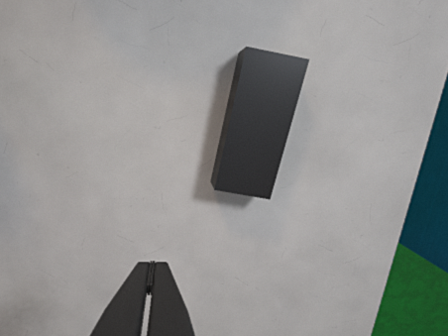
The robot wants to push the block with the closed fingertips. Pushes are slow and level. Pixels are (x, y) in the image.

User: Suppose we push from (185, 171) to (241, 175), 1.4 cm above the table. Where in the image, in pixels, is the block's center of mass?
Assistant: (254, 127)

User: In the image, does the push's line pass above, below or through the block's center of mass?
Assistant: Below it

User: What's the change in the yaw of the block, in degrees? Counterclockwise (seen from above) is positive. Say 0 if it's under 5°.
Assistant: 26
